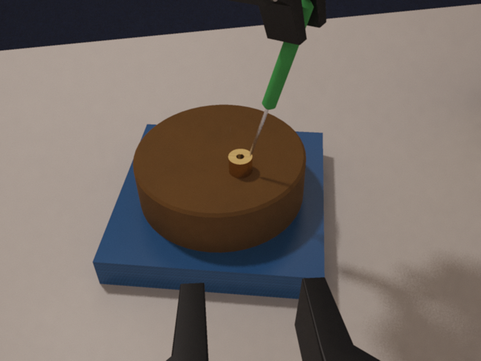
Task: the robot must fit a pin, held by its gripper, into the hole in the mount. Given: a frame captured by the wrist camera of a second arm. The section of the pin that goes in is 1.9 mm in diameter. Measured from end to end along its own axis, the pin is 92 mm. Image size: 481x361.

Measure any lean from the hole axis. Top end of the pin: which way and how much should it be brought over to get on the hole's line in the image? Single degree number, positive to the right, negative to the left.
-16°

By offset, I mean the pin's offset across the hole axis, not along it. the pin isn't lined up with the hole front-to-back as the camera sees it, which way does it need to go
back, away from the camera

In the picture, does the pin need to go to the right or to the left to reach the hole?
It needs to go to the left.

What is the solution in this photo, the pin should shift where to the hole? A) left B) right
A

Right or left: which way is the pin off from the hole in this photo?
It's off to the right.
